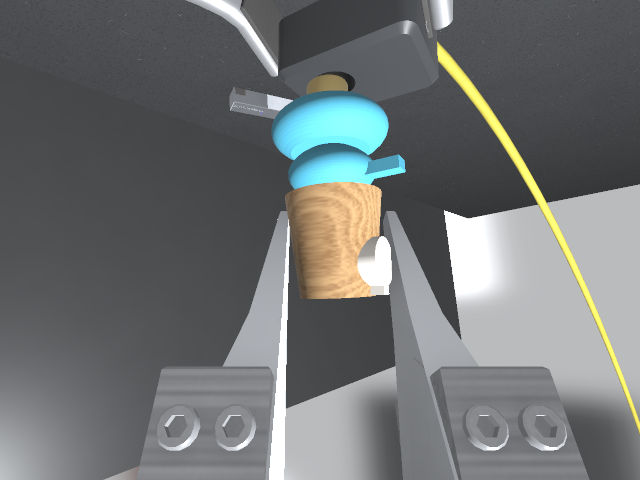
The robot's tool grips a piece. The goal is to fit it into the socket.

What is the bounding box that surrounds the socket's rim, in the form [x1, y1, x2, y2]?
[312, 71, 355, 96]

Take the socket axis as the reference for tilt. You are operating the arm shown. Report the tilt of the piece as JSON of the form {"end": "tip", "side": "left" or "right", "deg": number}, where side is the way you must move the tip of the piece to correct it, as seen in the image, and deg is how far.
{"end": "tip", "side": "right", "deg": 3}

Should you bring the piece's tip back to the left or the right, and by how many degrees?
The right, 3°

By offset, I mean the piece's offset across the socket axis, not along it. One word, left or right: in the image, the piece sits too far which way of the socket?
left

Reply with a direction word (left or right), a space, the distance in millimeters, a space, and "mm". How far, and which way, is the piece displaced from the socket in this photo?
left 1.8 mm

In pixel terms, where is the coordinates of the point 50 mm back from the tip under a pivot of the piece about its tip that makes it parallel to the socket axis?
(328, 273)

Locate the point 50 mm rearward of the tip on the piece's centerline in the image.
(336, 273)

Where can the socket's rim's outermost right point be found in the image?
(355, 83)

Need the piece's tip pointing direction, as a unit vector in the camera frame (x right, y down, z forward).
[-0.04, -0.99, 0.12]

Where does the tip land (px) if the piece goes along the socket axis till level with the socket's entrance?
(326, 83)

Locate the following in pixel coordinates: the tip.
(326, 86)

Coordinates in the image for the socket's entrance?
(333, 84)

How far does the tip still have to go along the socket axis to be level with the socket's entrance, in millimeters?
0.9 mm
